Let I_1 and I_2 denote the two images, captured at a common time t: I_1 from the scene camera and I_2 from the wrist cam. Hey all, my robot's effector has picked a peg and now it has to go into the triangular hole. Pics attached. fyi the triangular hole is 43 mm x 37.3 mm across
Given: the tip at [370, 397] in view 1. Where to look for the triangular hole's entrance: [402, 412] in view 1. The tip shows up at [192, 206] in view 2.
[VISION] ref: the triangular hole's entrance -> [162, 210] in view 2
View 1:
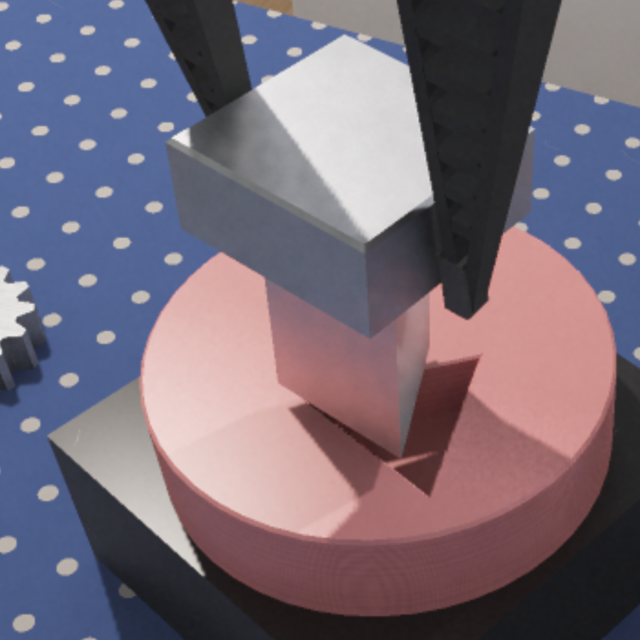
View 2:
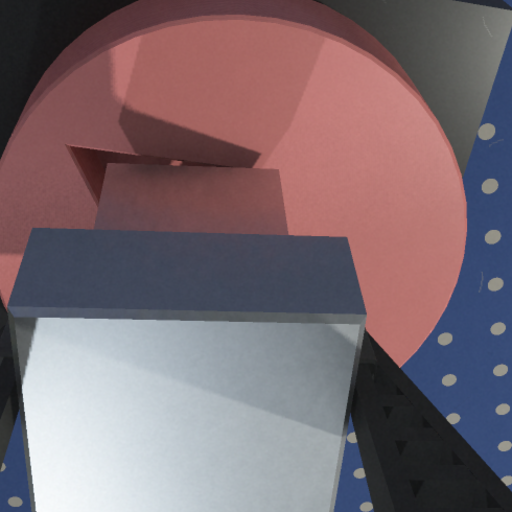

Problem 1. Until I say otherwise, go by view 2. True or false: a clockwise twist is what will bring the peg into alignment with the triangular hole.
True

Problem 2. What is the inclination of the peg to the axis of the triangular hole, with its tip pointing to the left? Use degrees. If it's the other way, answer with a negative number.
0

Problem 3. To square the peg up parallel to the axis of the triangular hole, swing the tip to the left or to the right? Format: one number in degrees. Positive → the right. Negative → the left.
0

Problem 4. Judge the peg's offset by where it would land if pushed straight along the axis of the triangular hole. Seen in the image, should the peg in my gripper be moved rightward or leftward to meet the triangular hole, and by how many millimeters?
Leftward, 6.7 mm

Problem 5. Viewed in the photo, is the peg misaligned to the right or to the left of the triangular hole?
Right

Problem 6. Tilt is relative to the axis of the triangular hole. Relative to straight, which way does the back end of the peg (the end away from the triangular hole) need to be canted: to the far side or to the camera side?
Camera side

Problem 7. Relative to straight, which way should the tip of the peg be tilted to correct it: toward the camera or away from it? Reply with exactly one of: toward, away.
away

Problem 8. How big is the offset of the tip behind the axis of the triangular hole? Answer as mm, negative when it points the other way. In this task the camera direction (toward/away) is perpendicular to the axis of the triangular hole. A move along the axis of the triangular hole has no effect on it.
-3.1

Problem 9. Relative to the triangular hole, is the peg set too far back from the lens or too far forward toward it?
Too far forward toward the lens, 3.1 mm.
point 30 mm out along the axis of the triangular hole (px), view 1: [392, 319]
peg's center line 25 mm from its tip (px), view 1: [365, 316]
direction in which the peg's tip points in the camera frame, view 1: [-0.08, 0.67, 0.74]
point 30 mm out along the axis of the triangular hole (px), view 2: [157, 280]
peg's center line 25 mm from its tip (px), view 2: [191, 269]
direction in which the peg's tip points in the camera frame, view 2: [-0.05, -0.56, 0.83]
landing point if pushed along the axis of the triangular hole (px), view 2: [192, 200]
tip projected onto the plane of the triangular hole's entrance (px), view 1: [371, 407]
